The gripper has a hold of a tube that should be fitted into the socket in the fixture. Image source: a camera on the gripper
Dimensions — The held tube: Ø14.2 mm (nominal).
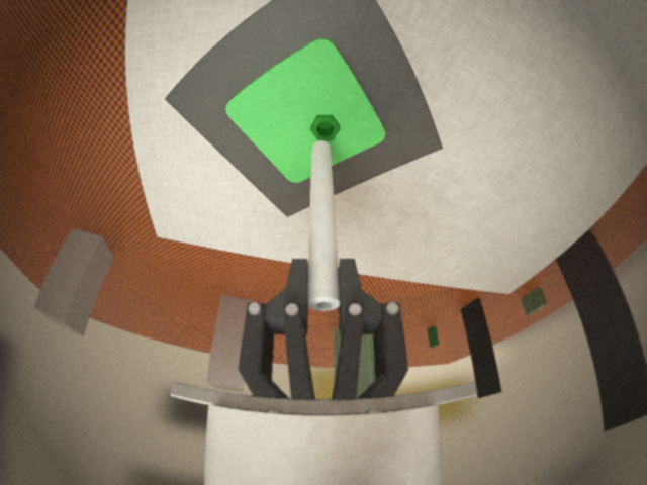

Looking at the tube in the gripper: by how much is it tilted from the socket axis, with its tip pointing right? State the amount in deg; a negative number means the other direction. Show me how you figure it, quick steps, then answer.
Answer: Tip at (321, 148)
50 mm back along its center line: (321, 187)
If it were straight, that would be at (320, 187)
The difference has a component of 1.2 px right
At about 1.57 px/mm, that's 1.2 / 1.57 = 0.8 mm
Its tail end leans asin(0.8 / 50) = 1° that way, so its tip points left
Answer: -1

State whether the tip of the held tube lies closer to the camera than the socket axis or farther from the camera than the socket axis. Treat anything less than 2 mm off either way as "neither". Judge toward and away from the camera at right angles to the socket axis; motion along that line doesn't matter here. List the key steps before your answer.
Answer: Tip at (321, 148), socket at (325, 129)
Gap along the axis ≈ 21.3 mm
Pushed straight in, it lands at (321, 136)
Its miss has a component of 7.0 px farther from the camera
Scale that way ≈ 1.02 px/mm
Offset = 7.0 / 1.02 = 6.9 mm
Answer: farther

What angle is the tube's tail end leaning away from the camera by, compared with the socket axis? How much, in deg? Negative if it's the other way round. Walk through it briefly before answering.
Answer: If it were straight, the tube would be seen about 30° from end-on
It's seen about 30° from end-on
Its tail end leans 30 - 30 = 0°
Answer: 0

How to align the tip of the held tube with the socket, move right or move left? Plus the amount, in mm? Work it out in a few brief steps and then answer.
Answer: Tip at (321, 148), socket at (325, 129)
Gap along the axis ≈ 21.3 mm
Pushed straight in, it lands at (321, 136)
Its miss has a component of 3.8 px left
Scale that way ≈ 1.18 px/mm
Offset = 3.8 / 1.18 = 3.2 mm
Answer: right, 3.2 mm

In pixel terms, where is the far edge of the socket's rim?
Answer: (325, 136)

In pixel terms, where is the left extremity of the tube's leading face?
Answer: (312, 148)

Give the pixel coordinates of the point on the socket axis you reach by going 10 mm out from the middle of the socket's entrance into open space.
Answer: (325, 134)

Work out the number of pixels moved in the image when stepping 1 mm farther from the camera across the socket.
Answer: 1.0

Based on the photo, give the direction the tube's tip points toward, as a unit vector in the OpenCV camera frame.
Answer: [-0.02, -0.78, 0.62]

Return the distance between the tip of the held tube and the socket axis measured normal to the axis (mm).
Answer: 7.6 mm
